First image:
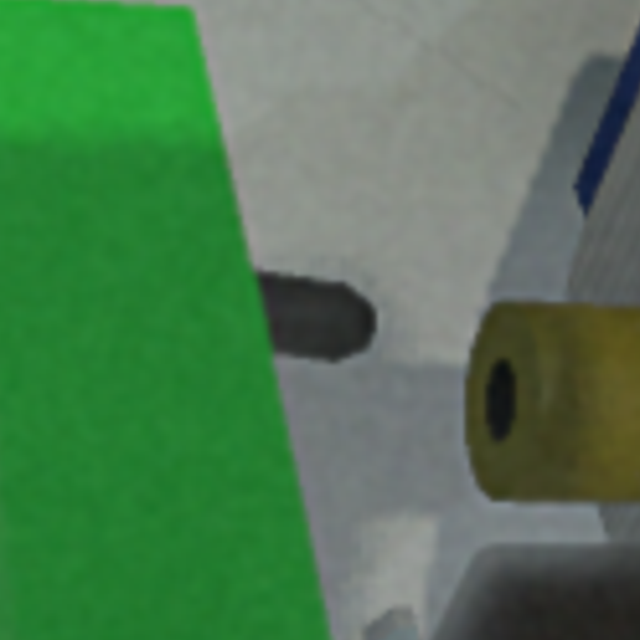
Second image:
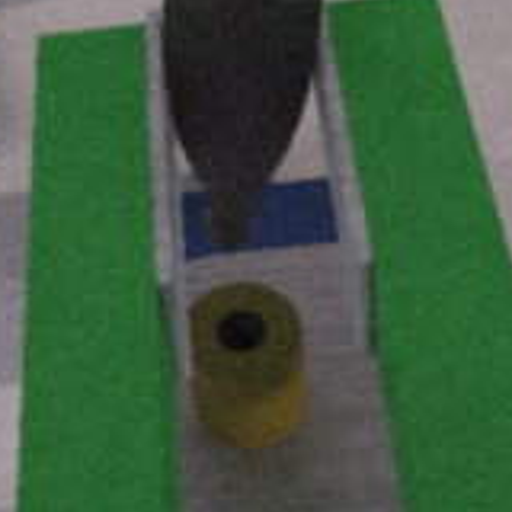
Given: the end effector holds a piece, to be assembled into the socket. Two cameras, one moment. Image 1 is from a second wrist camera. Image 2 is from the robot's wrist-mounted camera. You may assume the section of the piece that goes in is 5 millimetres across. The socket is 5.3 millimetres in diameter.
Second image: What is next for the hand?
Tilt the piece's rear end 7° left, pivoting on its tip. Shift the piece 6.0 mm towards the camera. Then slide it straight in.
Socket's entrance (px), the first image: (500, 400)
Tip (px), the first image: (366, 326)
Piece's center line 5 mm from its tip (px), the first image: (291, 315)
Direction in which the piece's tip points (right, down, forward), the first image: [0.97, 0.15, 0.18]
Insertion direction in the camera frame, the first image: [0.99, 0.06, 0.10]
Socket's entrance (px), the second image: (241, 331)
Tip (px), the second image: (228, 239)
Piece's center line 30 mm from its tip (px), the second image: (241, 17)
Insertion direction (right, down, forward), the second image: [0.12, 0.72, 0.68]
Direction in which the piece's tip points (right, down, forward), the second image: [0.00, 0.73, 0.68]
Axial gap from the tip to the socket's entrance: 7.4 mm
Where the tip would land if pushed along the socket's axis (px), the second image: (234, 284)
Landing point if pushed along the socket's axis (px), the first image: (477, 332)
